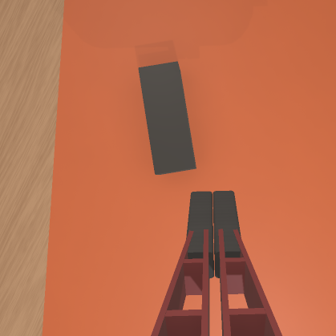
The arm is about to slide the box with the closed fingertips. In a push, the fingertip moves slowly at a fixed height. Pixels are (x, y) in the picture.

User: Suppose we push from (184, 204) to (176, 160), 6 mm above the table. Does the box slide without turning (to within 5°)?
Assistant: Yes
